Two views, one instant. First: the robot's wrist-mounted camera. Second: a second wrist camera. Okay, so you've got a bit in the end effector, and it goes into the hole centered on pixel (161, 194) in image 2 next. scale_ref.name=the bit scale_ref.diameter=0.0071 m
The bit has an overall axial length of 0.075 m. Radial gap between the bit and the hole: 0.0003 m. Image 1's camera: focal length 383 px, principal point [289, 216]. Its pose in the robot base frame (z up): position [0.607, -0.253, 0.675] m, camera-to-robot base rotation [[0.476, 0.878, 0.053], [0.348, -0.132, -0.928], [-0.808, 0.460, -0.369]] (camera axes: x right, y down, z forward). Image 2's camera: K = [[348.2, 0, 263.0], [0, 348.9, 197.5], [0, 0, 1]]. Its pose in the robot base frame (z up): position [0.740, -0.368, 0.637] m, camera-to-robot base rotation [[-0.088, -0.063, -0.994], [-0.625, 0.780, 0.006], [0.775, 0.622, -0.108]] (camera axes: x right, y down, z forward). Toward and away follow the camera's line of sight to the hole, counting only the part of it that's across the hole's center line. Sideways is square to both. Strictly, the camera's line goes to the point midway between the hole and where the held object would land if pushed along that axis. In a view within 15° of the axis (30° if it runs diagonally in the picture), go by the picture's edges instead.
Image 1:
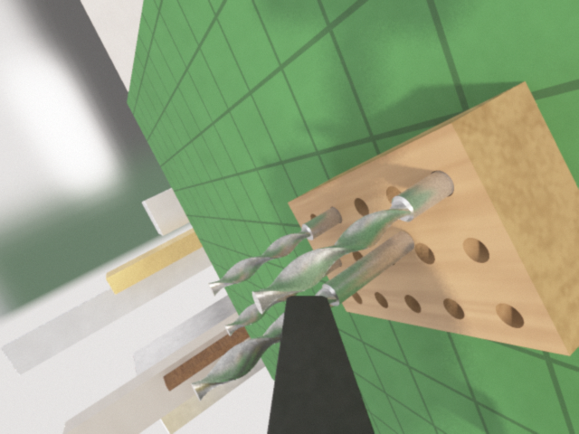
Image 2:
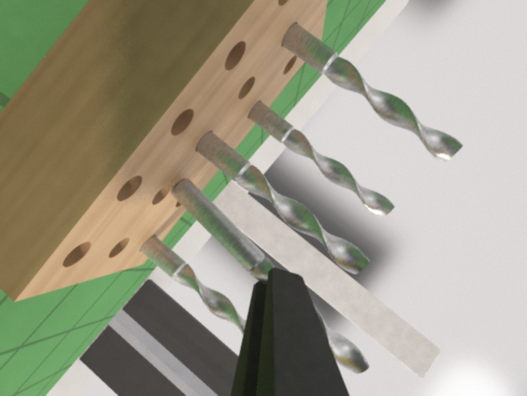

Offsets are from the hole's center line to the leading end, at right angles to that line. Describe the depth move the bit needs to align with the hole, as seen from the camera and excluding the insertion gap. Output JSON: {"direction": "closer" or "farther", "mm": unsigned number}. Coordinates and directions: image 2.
{"direction": "closer", "mm": 5}
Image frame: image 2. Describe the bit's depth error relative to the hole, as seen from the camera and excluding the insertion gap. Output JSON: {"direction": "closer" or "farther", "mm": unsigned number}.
{"direction": "farther", "mm": 5}
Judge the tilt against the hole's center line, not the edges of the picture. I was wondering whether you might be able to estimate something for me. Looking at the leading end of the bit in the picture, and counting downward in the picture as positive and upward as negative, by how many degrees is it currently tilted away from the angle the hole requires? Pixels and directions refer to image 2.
-5°
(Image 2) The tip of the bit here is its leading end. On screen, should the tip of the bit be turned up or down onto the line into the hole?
down
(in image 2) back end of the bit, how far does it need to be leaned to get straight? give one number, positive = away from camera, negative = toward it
-2°
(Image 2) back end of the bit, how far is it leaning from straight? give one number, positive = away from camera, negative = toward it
+2°
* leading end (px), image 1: [406, 240]
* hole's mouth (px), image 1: [424, 253]
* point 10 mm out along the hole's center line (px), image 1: [402, 270]
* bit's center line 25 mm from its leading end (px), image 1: [351, 280]
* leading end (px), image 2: [178, 185]
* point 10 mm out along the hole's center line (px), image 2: [187, 216]
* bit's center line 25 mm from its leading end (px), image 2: [236, 243]
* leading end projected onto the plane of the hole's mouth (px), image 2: [177, 184]
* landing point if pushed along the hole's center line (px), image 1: [407, 239]
